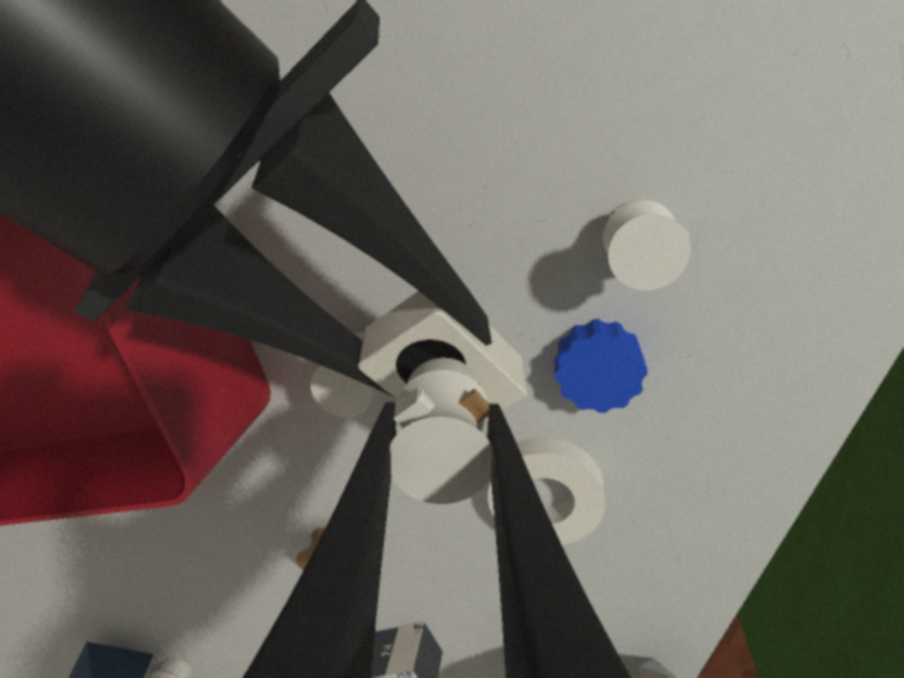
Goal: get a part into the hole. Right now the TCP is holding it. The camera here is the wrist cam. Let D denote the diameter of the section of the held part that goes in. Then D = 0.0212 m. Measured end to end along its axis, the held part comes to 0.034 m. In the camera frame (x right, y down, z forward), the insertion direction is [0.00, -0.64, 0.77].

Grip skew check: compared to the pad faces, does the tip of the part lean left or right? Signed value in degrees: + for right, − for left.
+1

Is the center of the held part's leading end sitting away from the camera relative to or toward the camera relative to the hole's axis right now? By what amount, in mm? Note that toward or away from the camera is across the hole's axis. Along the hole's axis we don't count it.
Toward, 4.1 mm

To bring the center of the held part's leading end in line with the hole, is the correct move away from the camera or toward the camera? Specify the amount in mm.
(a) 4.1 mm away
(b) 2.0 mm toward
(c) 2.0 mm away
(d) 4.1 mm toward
a

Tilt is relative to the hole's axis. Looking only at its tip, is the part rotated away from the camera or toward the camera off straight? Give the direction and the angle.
Away from the camera, 15°

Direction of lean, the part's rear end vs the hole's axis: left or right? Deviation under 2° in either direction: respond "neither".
neither
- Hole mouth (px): (431, 366)
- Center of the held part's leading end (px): (443, 389)
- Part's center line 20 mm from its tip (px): (442, 428)
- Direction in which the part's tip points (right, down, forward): [0.01, -0.42, 0.91]
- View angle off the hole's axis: 43°
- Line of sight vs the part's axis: 30°
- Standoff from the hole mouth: 14.1 mm
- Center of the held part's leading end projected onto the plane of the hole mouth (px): (444, 356)
